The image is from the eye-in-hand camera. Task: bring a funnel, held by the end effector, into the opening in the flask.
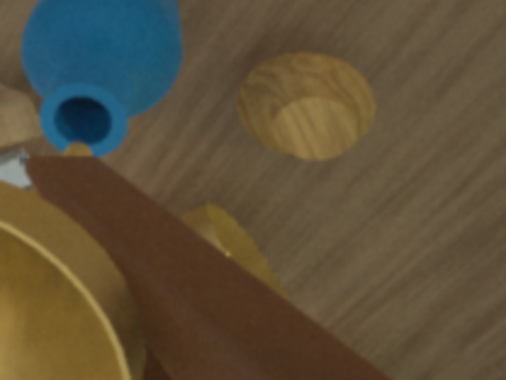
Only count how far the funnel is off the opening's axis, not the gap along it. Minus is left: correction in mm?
-0.8 mm
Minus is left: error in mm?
0.8 mm
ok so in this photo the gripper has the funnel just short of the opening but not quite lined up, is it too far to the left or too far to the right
too far to the right
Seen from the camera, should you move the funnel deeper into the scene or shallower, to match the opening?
Deeper
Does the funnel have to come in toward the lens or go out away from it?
out
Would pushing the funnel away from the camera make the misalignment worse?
No
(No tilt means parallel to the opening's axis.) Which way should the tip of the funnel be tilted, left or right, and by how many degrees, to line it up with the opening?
Left, 8 degrees
